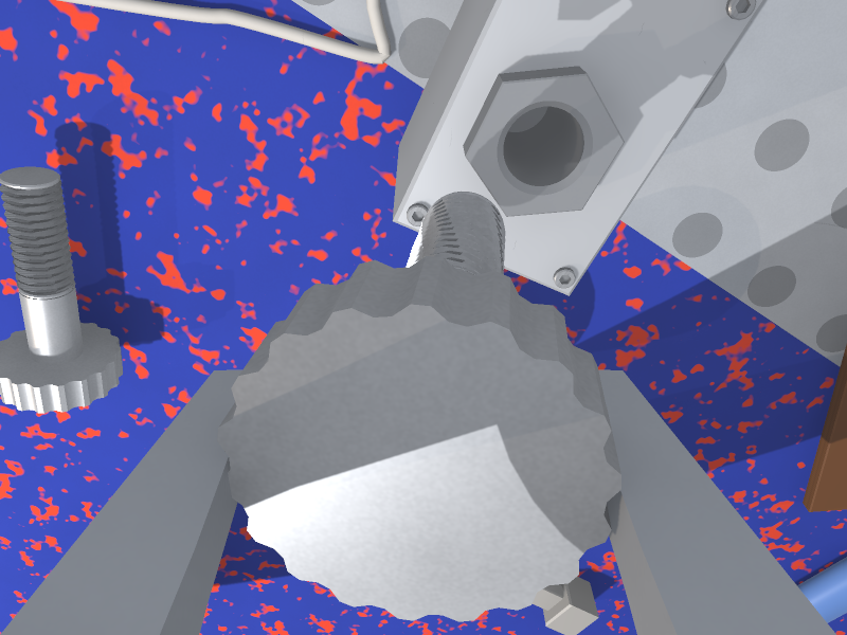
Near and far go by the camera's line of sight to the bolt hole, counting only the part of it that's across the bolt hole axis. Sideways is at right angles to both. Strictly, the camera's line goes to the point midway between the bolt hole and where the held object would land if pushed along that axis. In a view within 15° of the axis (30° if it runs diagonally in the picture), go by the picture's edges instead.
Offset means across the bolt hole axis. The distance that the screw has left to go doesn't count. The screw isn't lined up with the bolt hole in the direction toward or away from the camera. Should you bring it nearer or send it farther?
Nearer
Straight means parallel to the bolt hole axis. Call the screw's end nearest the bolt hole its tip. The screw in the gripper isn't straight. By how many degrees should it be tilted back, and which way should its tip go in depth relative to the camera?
6.1°, tip toward the camera
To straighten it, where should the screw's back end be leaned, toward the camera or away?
It should be leaned away from the camera.
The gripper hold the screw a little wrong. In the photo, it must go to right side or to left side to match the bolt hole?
Right side
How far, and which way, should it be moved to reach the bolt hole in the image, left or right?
24.6 mm right
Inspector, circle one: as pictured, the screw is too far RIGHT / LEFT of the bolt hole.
Left
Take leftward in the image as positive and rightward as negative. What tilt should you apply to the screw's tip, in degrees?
5.7°
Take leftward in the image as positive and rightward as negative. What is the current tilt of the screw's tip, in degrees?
-5.7°
